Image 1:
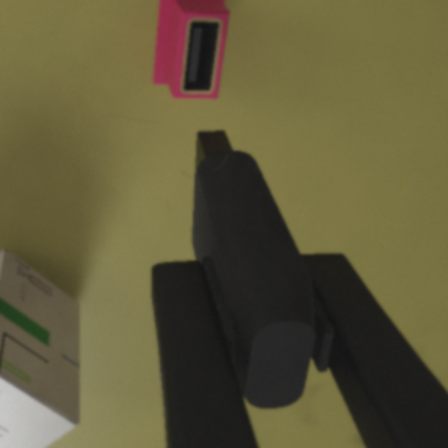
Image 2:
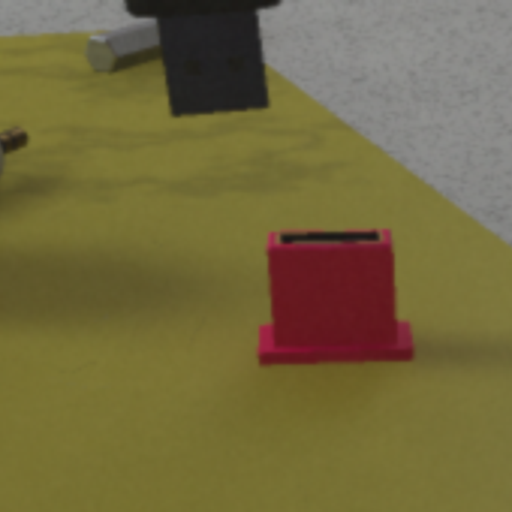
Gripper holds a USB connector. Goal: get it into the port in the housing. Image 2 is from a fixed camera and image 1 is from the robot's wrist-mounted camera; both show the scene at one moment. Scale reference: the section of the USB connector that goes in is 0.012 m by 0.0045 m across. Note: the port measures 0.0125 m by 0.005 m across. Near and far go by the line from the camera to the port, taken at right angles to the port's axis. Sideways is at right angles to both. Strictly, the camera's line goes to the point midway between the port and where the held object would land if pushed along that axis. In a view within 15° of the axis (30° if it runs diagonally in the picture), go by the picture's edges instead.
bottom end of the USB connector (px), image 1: [208, 162]
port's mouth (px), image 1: [200, 57]
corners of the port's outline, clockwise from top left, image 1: [190, 21], [219, 21], [210, 91], [183, 90]
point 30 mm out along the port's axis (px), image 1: [242, 126]
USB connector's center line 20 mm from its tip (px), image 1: [235, 239]
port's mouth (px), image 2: [329, 237]
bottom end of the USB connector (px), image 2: [220, 109]
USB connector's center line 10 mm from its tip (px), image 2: [208, 26]
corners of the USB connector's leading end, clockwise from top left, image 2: [170, 110], [267, 101], [270, 109], [171, 118]
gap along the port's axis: 16.2 mm
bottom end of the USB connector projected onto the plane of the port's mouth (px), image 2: [230, 239]
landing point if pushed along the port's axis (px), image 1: [192, 122]
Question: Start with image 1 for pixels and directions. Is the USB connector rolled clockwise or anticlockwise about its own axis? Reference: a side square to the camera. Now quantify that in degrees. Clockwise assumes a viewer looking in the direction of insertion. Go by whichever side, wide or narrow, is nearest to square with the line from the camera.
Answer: 19° clockwise
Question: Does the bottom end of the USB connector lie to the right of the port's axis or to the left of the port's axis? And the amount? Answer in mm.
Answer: 6.5 mm left
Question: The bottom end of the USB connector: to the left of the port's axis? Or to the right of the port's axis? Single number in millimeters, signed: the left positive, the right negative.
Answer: +6.5
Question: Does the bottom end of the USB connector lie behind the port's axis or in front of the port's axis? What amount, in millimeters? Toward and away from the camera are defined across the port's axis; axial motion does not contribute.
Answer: 10.7 mm behind
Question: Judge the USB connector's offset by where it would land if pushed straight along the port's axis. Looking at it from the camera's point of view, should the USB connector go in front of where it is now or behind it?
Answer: front
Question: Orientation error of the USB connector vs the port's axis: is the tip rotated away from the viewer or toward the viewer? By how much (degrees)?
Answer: 3° toward
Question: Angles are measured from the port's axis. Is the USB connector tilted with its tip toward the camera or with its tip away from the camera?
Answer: It's tilted 3° with its tip toward the camera.
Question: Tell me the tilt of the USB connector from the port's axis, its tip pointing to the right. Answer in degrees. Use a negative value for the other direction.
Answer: +2
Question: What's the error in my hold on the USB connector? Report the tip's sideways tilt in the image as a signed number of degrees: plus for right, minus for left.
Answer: 2°
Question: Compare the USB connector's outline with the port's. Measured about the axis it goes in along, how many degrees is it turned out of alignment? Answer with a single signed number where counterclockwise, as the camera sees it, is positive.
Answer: +5 degrees
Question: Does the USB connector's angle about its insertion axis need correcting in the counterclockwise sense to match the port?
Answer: No.
